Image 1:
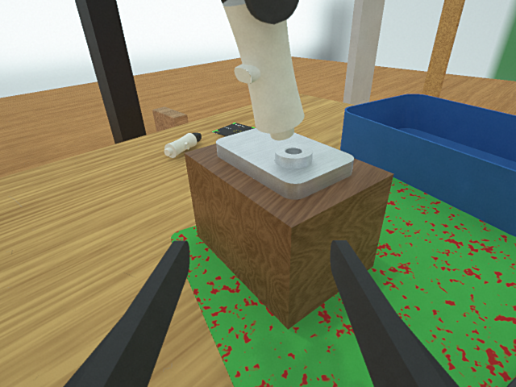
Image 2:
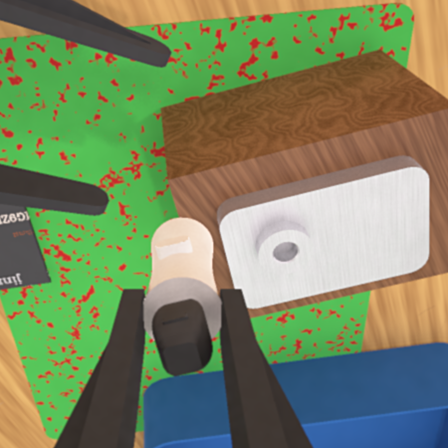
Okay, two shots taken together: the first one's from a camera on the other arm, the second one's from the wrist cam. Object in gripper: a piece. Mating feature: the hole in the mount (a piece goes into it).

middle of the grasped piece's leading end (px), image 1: (282, 134)
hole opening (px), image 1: (293, 150)
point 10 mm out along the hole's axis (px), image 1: (294, 134)
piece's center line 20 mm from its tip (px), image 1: (272, 87)
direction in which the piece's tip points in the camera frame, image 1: [0.23, 0.74, 0.64]
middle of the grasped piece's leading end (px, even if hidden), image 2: (182, 239)
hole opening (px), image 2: (285, 252)
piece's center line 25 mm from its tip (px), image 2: (182, 271)
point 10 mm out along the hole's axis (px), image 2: (291, 267)
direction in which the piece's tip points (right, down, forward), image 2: [0.00, -0.31, 0.95]
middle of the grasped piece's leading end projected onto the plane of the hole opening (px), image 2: (176, 191)
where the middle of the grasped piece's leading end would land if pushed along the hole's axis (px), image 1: (281, 198)

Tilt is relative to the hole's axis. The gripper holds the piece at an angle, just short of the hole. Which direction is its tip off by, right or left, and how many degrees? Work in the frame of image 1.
Right, 11 degrees

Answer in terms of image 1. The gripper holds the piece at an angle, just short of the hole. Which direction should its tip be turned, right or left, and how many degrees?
Left, 11 degrees

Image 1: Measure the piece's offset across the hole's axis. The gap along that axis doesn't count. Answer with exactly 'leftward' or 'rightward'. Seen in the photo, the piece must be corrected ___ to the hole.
rightward

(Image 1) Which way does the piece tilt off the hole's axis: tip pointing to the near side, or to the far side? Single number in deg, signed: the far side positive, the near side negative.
+11

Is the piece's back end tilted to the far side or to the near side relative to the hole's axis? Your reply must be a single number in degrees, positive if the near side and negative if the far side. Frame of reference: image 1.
+11

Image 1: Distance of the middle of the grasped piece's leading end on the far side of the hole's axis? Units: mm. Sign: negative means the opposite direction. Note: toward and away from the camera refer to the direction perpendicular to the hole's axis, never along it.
-54.9
